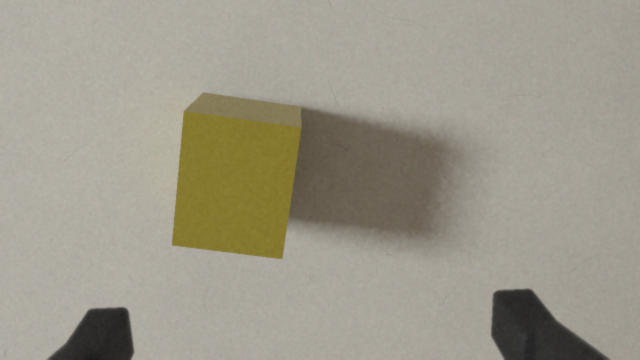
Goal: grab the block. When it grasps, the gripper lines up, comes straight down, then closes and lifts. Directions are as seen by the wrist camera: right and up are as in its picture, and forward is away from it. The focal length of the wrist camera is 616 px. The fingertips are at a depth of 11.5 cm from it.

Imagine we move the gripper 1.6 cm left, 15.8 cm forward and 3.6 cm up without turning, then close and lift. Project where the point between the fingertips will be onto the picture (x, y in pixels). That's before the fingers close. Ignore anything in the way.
(281, 159)

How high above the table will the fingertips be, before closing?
1.8 cm

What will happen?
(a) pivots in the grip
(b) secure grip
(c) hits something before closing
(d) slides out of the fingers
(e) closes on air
c
